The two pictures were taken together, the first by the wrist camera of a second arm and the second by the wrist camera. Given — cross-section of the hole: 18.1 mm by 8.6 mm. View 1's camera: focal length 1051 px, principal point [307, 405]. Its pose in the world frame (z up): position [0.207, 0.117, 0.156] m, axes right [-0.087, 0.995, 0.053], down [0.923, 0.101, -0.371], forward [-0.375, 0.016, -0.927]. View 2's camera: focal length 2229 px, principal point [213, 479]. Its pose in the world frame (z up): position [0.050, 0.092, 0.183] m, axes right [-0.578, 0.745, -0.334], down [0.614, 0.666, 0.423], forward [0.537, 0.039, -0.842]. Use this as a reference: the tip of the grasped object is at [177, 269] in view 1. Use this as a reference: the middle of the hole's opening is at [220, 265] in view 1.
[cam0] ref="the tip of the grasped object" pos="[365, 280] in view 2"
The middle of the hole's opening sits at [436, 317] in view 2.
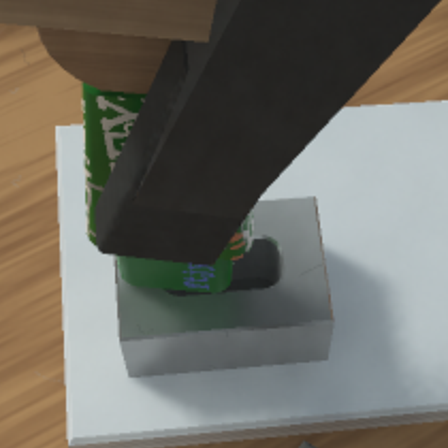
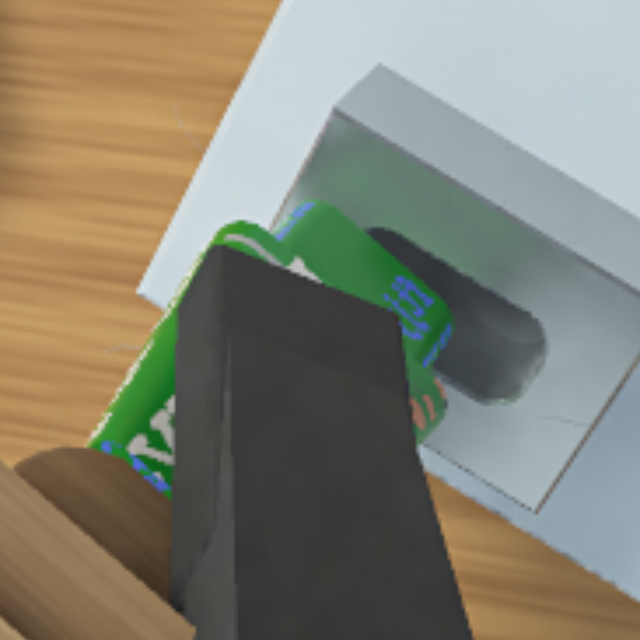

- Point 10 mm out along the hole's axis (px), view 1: [219, 230]
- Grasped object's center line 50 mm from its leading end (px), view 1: [145, 46]
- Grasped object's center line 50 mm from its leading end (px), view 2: [135, 566]
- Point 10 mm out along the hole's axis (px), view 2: [404, 363]
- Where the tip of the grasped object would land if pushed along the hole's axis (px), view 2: [366, 279]
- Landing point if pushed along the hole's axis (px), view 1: [177, 270]
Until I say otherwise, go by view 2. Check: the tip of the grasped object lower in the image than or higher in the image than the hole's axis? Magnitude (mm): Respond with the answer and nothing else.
Higher, 2.5 mm
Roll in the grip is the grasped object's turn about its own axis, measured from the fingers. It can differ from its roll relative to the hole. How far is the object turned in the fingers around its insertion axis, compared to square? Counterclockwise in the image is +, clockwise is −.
-11°
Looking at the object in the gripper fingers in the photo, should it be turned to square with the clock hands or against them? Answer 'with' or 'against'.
against
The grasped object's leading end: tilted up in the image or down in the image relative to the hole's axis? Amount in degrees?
Up, 1°
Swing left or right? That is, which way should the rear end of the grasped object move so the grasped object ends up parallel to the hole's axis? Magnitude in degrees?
Right, 1°
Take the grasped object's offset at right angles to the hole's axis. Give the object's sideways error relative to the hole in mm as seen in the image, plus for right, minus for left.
-6.0 mm
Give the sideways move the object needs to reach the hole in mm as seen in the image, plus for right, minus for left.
+6.0 mm
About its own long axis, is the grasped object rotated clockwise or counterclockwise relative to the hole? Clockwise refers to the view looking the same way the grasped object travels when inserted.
Clockwise
